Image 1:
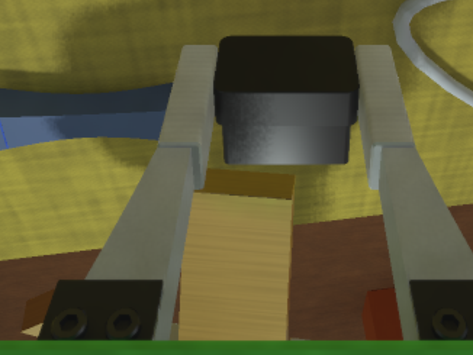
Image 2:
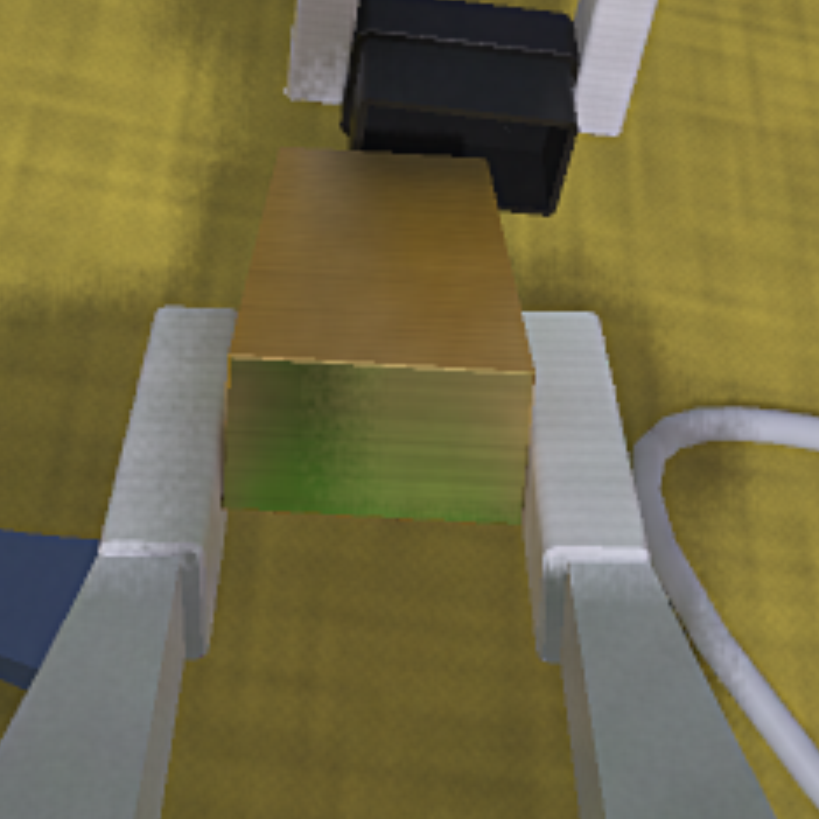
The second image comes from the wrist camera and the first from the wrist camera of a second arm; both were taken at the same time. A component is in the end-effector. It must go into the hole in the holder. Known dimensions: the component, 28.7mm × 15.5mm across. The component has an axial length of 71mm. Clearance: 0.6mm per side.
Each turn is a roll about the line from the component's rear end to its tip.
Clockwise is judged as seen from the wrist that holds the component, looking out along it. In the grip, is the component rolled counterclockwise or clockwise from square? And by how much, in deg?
Clockwise, 3°
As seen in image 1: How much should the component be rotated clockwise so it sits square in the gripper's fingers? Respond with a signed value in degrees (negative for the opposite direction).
3
